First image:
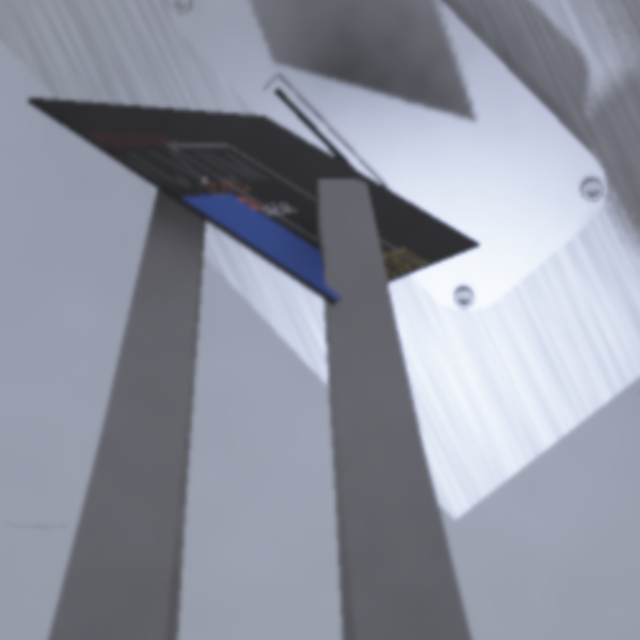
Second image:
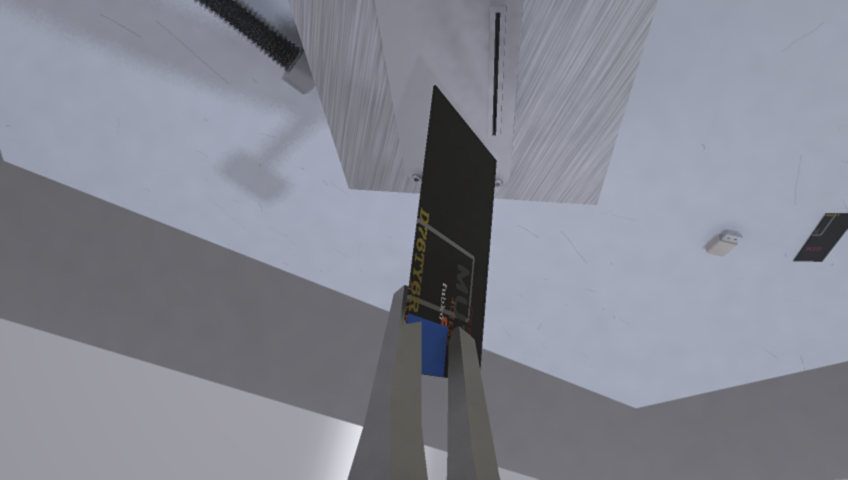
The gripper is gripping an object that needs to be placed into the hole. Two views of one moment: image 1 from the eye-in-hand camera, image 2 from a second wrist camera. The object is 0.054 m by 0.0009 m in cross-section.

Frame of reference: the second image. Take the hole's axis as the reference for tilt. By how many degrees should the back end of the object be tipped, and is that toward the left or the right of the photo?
2.6°, toward the left.
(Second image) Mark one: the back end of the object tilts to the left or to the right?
right
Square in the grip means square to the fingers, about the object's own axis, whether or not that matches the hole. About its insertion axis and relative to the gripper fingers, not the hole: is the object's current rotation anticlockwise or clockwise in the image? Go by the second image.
clockwise
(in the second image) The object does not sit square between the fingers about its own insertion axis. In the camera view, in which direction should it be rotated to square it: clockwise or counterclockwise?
Counterclockwise
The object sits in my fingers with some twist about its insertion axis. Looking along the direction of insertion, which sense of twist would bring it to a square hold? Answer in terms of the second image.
Counterclockwise
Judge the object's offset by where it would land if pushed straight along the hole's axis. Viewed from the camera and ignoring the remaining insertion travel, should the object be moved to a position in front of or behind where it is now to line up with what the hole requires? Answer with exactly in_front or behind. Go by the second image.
in_front
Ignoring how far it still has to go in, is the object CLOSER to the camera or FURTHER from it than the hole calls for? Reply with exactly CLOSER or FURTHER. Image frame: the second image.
FURTHER
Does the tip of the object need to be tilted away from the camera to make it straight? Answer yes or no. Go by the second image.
yes
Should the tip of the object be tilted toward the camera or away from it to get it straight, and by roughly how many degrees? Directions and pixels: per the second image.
Away from the camera, 18.6°
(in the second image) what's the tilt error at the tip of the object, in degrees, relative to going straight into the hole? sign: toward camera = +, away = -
+18.6°
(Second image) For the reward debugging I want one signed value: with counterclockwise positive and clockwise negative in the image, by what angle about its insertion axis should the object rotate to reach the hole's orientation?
-20.4°
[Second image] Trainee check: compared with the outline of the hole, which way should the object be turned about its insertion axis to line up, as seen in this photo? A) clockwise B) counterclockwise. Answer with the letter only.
A
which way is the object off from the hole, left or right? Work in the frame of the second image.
left
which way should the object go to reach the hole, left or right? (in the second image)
right
